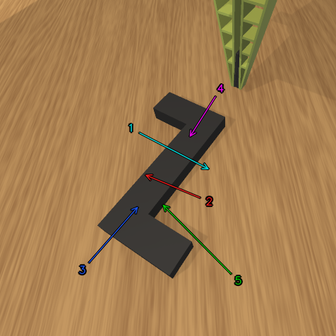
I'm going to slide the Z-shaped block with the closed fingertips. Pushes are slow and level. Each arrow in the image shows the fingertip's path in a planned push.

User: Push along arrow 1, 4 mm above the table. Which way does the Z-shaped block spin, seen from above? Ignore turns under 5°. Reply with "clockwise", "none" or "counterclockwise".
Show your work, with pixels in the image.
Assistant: The push goes from [139, 132] to [208, 168].
In the image, it goes mostly right.
The center of mass is at [170, 168].
The push's line passes above the center of mass.
Pushing right, above the center of mass, turns it clockwise.
Answer: clockwise
